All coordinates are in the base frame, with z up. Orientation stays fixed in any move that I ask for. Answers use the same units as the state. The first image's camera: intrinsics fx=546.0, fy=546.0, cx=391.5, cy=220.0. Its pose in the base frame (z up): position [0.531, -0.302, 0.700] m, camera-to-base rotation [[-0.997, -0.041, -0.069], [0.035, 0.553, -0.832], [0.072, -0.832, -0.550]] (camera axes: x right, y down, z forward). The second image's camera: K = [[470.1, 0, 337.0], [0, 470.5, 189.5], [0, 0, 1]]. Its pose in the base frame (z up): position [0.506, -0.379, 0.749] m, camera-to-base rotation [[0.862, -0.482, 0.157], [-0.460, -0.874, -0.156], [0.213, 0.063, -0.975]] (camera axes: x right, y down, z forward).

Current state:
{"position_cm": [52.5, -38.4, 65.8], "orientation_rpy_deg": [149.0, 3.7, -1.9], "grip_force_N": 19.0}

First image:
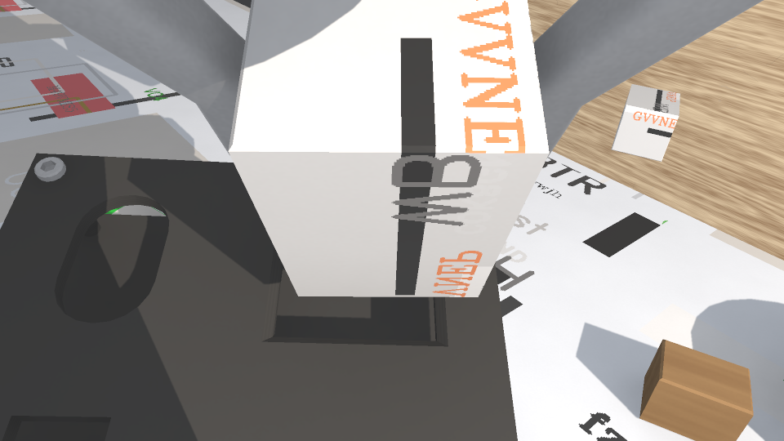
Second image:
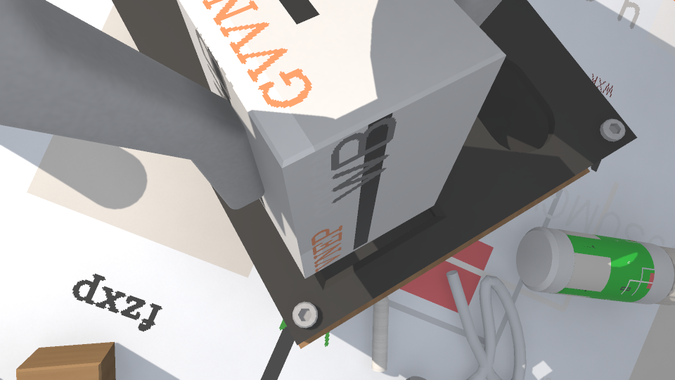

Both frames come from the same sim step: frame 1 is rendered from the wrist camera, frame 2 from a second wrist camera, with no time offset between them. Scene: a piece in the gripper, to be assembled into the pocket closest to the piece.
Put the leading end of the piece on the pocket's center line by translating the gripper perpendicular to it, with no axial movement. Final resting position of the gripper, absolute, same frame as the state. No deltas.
[53.1, -38.4, 65.8]

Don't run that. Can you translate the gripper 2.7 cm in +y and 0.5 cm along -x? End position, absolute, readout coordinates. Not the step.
[52.0, -35.7, 65.8]
